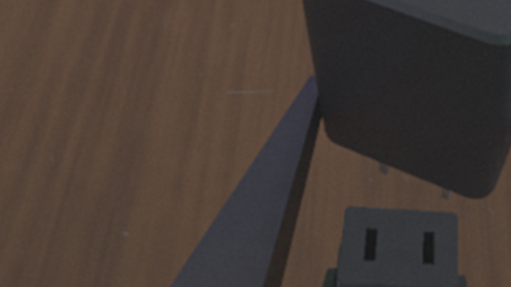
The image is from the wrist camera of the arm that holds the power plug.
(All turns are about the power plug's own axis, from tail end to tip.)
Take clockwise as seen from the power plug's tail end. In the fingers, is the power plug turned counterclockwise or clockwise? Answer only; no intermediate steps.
clockwise
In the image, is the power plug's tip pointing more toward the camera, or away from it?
away
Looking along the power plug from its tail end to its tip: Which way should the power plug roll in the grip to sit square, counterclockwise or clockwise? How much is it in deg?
counterclockwise, 21°
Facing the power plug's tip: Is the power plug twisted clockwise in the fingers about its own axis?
no
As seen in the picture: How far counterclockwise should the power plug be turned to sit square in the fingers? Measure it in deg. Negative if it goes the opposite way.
21
